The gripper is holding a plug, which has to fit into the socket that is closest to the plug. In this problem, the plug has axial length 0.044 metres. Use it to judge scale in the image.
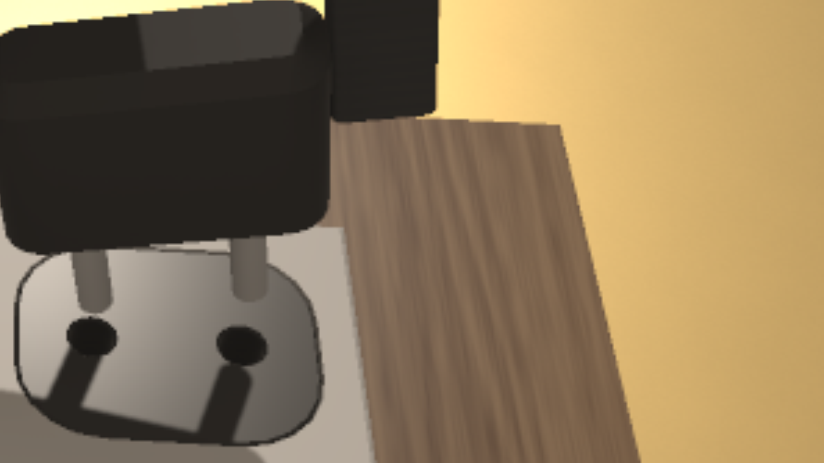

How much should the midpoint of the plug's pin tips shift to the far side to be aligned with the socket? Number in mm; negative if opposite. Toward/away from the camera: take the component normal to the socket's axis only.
-2.3
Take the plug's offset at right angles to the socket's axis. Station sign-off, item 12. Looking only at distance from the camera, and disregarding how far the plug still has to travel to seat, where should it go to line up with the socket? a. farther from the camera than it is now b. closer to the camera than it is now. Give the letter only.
b
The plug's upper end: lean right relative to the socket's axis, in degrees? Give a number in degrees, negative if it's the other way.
-12
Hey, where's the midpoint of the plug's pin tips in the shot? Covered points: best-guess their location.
(172, 297)
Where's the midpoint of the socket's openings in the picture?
(166, 341)
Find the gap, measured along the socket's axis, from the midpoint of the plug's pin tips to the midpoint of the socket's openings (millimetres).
6.0
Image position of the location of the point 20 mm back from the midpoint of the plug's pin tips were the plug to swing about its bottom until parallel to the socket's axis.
(200, 189)
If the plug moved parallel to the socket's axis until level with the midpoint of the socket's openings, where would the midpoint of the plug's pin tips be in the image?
(164, 326)
